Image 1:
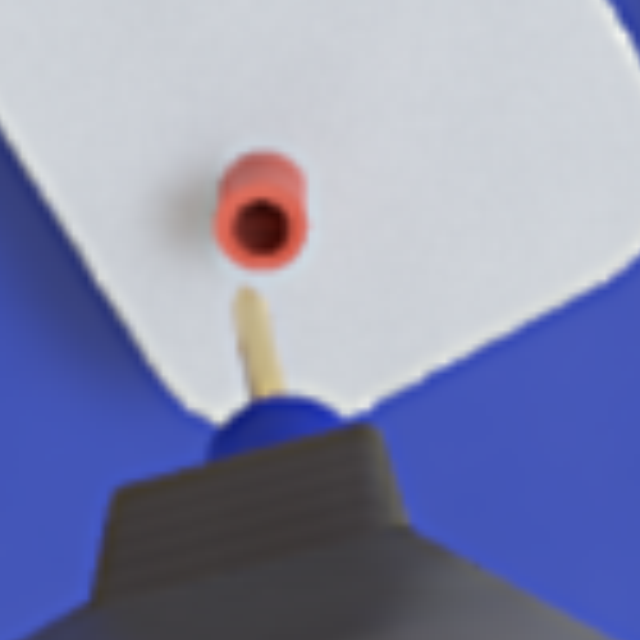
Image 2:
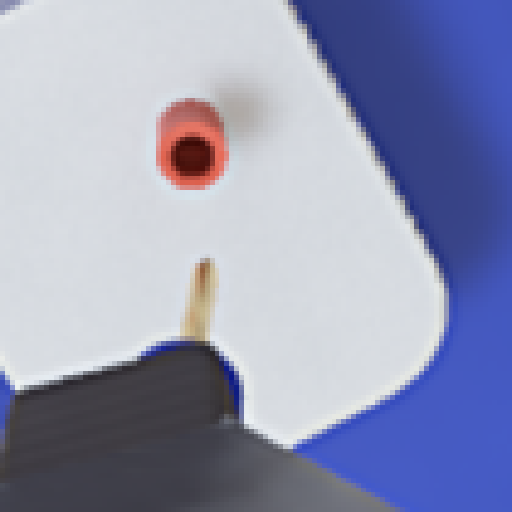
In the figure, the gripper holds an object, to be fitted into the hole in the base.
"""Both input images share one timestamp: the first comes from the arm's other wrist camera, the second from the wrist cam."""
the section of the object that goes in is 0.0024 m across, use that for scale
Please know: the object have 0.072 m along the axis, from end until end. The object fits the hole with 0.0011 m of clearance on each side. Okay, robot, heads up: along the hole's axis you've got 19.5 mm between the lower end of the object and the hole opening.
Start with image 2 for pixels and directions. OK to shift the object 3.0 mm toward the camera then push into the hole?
No. Tilt the object's tail end 6 degrees right, pivoting on its tip. Then make that move, and slide it straight in.
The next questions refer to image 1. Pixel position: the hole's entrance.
(261, 228)
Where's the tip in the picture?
(244, 285)
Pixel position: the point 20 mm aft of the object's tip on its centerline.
(273, 421)
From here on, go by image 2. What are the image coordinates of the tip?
(208, 258)
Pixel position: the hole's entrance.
(192, 156)
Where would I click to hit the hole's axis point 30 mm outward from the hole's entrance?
(203, 275)
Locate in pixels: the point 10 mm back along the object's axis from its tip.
(200, 305)
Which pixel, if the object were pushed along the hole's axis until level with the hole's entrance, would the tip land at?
(200, 184)
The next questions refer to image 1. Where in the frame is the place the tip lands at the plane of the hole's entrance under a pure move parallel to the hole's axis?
(250, 191)
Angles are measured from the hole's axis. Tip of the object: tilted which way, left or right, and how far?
6° to the left
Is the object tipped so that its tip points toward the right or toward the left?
Its tip points toward the left.
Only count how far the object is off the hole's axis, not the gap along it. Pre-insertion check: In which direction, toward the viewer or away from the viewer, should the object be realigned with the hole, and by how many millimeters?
Away from the viewer, 2.9 mm
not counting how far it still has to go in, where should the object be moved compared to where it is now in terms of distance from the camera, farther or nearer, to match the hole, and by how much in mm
farther, 2.9 mm
